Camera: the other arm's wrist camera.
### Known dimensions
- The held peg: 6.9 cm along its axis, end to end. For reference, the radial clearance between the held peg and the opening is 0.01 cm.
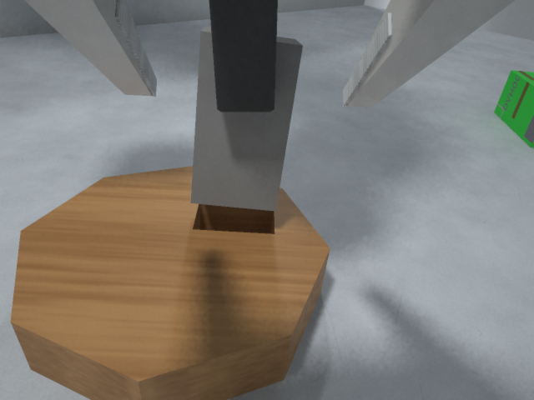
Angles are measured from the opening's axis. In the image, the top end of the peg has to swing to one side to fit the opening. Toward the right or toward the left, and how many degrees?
Toward the left, 4°
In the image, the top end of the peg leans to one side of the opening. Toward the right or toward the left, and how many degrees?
Toward the right, 4°
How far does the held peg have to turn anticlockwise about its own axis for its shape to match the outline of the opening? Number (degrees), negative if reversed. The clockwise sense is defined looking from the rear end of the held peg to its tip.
-2
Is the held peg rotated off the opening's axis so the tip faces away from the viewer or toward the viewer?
Toward
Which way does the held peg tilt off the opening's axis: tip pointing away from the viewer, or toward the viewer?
Toward
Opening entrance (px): [235, 215]
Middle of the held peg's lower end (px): [234, 194]
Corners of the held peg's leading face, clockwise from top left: [196, 180], [272, 187], [275, 211], [190, 203]
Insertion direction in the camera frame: [-0.08, 0.82, 0.56]
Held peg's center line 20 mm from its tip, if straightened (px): [235, 156]
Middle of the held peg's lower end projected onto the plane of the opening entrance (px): [233, 216]
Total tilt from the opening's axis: 8°
